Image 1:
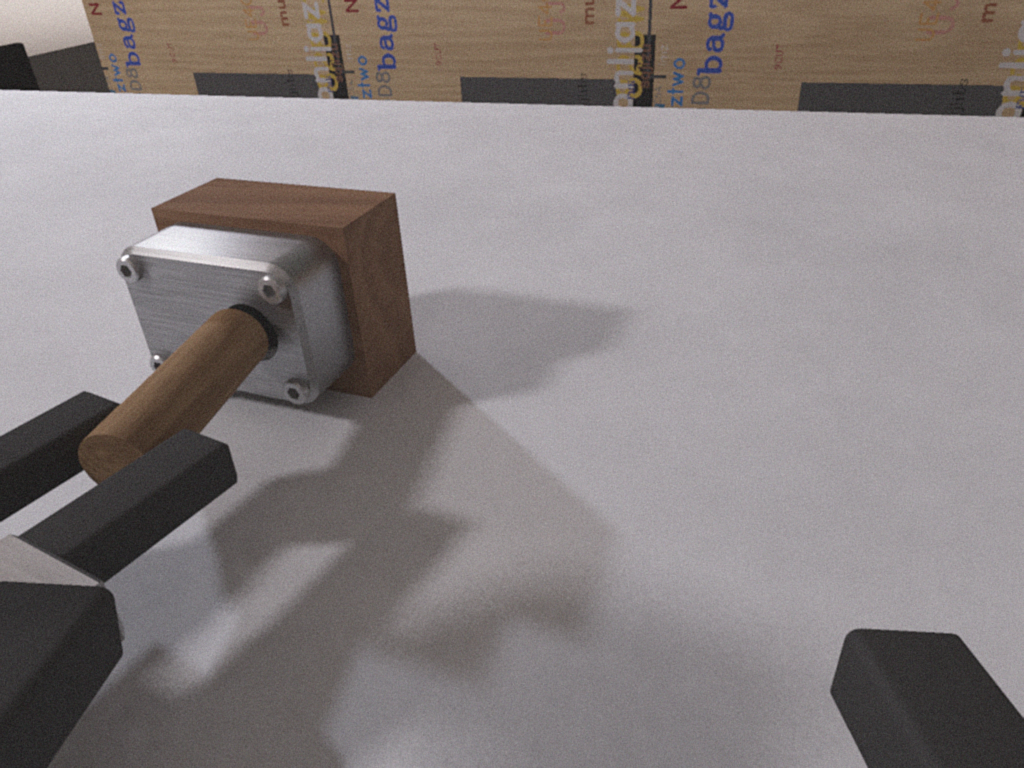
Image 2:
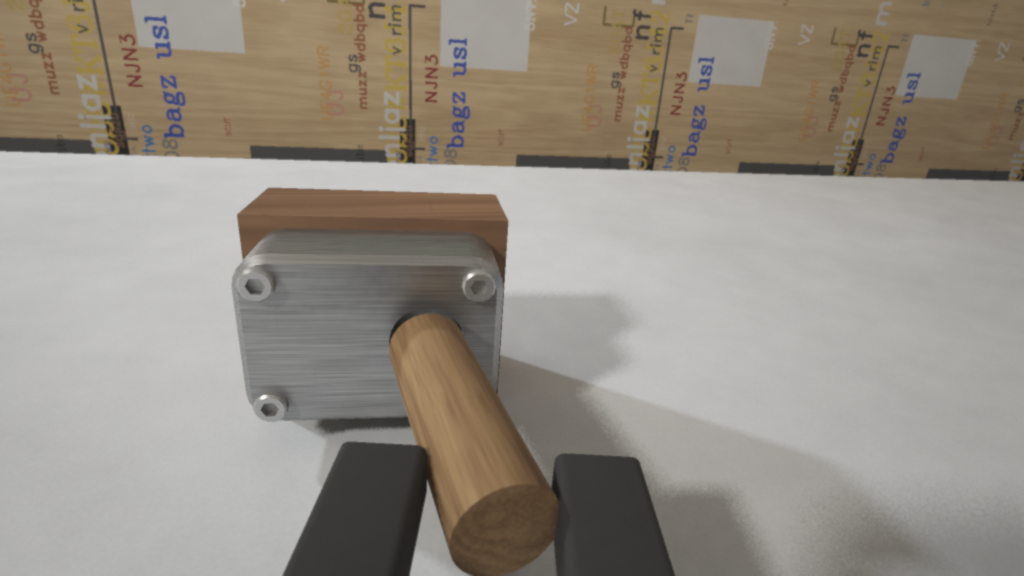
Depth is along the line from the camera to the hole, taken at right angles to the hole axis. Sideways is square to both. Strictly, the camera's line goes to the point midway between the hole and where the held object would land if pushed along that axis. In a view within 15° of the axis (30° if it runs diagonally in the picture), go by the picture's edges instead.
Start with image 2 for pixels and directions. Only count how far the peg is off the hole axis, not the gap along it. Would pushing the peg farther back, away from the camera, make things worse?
No
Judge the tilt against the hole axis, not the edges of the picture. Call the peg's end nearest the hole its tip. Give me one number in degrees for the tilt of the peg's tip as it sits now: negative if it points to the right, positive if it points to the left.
+12°
